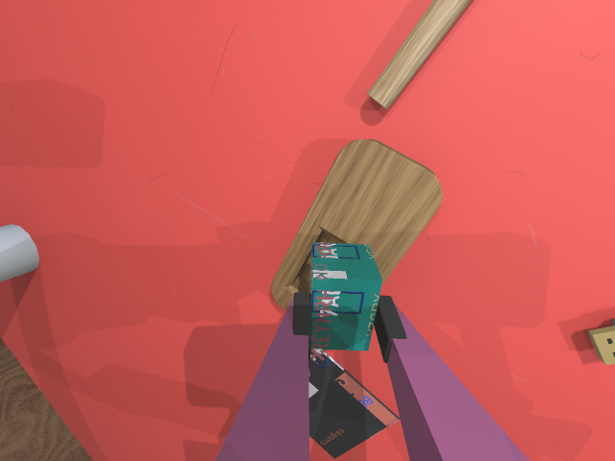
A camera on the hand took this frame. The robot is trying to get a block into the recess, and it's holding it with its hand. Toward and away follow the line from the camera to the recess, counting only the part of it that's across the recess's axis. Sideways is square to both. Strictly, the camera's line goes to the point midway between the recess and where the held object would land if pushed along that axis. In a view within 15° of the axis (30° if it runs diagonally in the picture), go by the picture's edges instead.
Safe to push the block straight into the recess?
Not yet. Swing the block's rear end 21 degrees left, pivoting on its leading end. Roll it 23 degrees clockwise, as seen from its rear end. Move the block 5 mm left and 5 mm away from the camera. Then guide it straight in.

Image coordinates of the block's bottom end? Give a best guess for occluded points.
(336, 277)

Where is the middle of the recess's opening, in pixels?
(325, 274)

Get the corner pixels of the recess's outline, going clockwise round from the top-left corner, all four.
(320, 231), (367, 260), (330, 314), (289, 287)

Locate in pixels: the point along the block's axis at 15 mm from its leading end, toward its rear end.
(340, 300)

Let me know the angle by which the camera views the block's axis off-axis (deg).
36

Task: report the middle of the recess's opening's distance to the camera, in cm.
13.3 cm

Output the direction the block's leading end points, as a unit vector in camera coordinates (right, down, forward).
[0.01, -0.45, 0.89]

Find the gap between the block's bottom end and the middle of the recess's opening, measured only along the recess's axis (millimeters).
6

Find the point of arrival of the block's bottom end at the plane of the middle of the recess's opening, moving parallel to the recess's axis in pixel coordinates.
(340, 271)

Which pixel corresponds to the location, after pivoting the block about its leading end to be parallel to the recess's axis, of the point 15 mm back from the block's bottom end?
(327, 294)

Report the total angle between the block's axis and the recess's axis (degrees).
21
